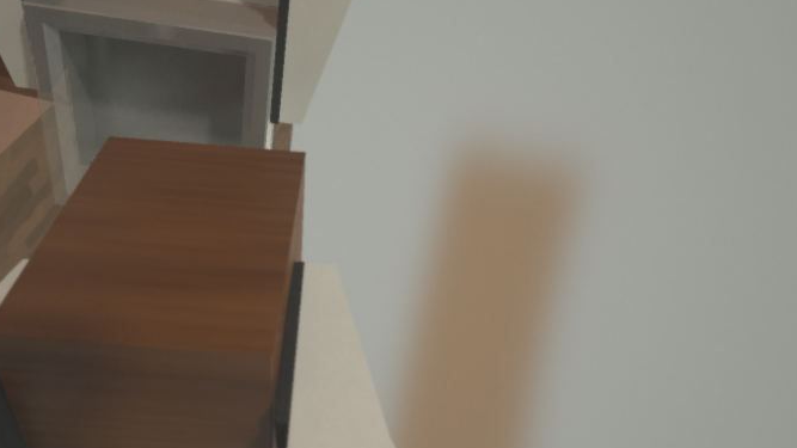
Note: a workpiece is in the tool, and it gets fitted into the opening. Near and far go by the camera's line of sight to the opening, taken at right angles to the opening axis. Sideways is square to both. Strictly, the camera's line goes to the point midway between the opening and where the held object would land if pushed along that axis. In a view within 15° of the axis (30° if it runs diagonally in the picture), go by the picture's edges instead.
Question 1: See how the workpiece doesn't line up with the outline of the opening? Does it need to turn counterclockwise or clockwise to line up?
clockwise
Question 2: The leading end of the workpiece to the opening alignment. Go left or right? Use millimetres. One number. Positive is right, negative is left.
-16
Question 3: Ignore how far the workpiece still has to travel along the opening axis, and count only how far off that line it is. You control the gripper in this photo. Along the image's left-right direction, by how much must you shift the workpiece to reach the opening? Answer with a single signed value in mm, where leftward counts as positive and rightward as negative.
+16 mm
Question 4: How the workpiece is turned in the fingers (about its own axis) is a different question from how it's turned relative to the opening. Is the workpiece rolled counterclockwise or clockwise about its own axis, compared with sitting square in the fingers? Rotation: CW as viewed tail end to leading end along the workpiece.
Clockwise
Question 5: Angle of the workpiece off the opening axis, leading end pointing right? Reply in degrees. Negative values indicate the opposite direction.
1.5
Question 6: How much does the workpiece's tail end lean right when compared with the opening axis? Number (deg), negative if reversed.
-1.5
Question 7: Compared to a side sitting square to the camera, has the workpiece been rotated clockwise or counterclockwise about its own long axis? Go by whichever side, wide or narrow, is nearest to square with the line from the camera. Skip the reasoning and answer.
Counterclockwise
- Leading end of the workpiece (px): (213, 221)
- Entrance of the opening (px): (154, 129)
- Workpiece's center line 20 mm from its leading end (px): (188, 297)
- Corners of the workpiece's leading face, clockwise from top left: (109, 135), (305, 151), (300, 293), (134, 280)
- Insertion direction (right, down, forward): [0.01, -0.62, 0.79]
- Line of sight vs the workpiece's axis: 39.3 degrees
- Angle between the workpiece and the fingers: 1.6 degrees
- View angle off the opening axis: 33.5 degrees
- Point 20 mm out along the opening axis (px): (127, 184)
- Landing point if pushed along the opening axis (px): (232, 153)
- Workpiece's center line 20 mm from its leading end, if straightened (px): (191, 298)
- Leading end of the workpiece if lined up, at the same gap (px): (122, 195)
